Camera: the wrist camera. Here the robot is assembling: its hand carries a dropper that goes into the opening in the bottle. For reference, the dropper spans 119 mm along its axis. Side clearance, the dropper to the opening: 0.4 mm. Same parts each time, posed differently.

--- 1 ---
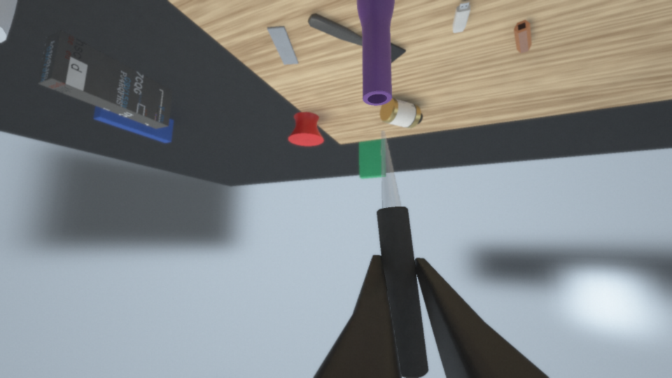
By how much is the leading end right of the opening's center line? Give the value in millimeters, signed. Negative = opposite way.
3
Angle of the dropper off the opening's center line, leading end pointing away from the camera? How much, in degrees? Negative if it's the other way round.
0
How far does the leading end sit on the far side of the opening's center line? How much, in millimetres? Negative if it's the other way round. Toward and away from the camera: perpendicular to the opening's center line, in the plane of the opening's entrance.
-3
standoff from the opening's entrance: 21 mm

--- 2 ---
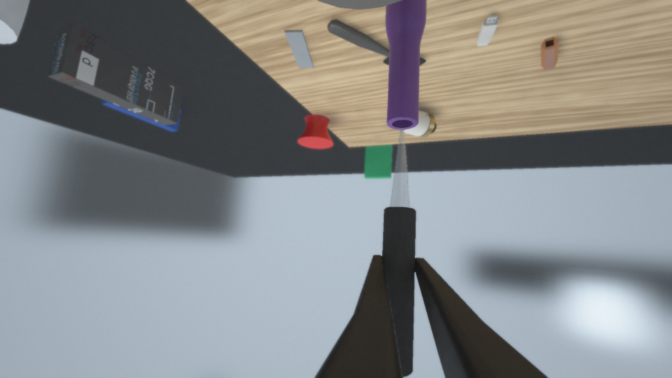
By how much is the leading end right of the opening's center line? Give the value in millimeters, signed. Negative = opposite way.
0
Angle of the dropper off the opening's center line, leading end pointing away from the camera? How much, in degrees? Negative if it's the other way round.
0
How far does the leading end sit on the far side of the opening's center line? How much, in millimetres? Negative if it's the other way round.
0
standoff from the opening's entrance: 3 mm

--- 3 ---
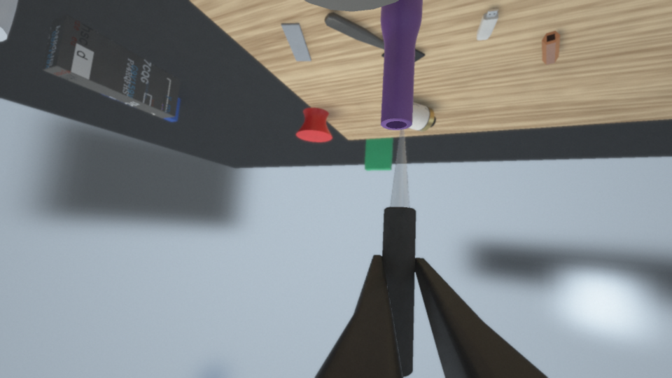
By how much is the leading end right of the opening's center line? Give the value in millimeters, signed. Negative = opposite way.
3
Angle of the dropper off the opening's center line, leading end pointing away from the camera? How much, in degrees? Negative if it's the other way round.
2
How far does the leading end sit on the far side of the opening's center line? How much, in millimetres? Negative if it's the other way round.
1
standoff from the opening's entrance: 2 mm

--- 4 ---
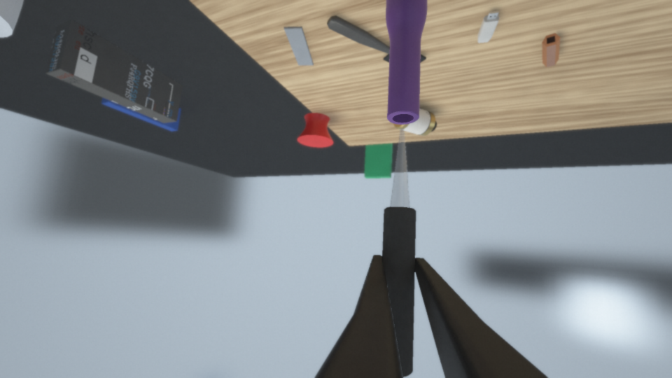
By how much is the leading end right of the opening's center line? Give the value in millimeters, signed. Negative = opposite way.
0
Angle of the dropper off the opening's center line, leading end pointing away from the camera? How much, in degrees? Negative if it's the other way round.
0
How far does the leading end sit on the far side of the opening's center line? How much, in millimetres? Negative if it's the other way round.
2
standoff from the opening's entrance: 5 mm

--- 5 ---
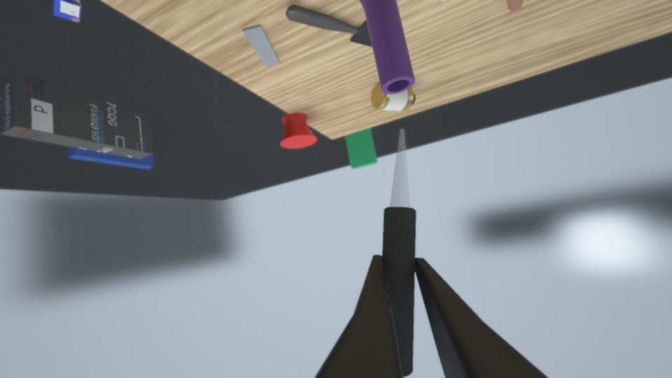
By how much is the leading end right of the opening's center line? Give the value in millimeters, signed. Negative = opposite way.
-3
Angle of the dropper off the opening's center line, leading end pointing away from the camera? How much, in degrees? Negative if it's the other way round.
5
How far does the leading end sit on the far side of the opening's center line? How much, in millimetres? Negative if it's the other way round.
14
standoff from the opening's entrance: 18 mm

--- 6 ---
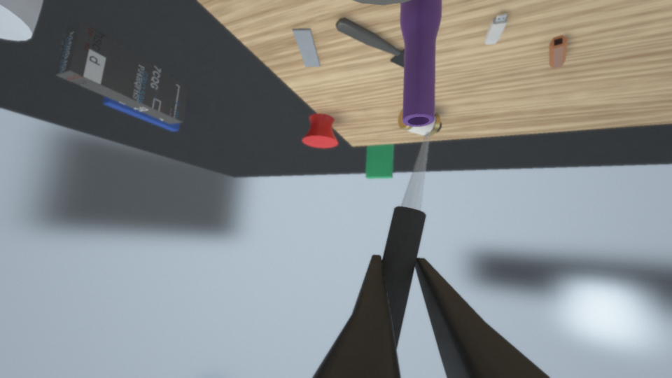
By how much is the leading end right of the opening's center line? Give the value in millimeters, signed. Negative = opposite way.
5
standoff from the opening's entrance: 6 mm

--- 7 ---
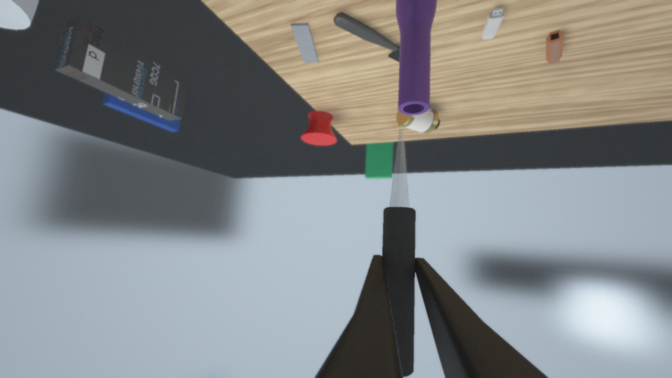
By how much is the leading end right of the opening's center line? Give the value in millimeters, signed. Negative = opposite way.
-6
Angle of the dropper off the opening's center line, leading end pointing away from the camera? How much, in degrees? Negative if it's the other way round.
-1
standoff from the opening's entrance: 12 mm

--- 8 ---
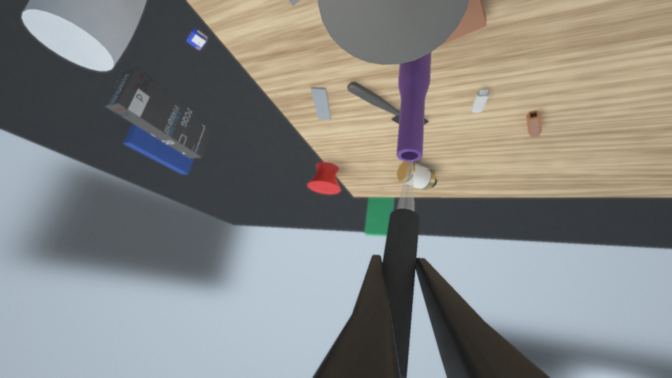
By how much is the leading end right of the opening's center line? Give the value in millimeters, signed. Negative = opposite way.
1
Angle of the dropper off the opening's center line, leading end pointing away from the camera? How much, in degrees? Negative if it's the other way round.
17
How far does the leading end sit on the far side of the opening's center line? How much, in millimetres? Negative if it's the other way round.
0
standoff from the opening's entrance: 4 mm
